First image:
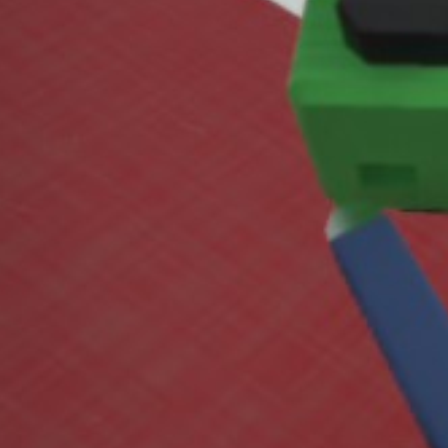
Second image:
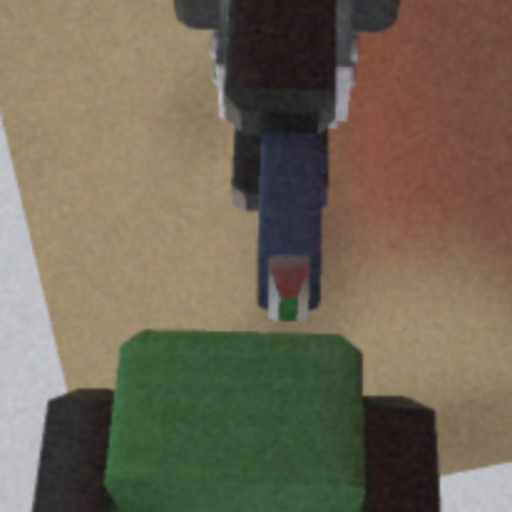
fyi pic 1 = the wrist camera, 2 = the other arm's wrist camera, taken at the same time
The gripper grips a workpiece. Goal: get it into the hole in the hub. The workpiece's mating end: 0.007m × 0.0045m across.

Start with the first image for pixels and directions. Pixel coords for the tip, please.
[345, 209]
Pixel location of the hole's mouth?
[387, 175]
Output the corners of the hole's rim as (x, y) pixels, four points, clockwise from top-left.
[354, 163], [415, 165], [420, 187], [360, 185]
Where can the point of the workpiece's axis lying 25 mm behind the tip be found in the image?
[436, 374]
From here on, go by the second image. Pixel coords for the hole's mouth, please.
[271, 359]
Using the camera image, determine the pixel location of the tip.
[288, 309]
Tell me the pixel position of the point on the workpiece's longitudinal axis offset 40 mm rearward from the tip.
[291, 149]
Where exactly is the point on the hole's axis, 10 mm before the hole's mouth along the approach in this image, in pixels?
[274, 277]
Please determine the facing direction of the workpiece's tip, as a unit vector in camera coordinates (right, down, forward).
[-0.03, 0.48, -0.88]
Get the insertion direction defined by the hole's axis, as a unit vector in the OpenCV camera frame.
[-0.03, 0.87, -0.50]
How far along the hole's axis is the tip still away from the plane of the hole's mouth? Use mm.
3.9 mm
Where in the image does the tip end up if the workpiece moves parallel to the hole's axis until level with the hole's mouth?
[287, 342]
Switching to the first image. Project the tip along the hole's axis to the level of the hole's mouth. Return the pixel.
[349, 182]
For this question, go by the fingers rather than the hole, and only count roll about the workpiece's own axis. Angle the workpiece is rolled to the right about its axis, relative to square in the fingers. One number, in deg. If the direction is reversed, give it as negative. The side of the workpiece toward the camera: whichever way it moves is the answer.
0
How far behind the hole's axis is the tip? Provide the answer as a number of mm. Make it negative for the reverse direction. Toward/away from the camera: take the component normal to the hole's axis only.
+2.8
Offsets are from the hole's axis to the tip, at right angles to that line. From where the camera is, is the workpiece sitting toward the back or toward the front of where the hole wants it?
back
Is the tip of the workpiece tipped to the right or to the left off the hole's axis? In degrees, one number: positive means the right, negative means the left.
-30
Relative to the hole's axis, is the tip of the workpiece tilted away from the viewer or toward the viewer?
away
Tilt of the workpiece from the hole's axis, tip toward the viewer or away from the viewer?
away
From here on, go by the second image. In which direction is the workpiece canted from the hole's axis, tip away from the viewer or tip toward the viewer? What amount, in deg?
toward, 31°
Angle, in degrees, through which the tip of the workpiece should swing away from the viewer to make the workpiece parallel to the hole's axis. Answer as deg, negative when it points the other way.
+31
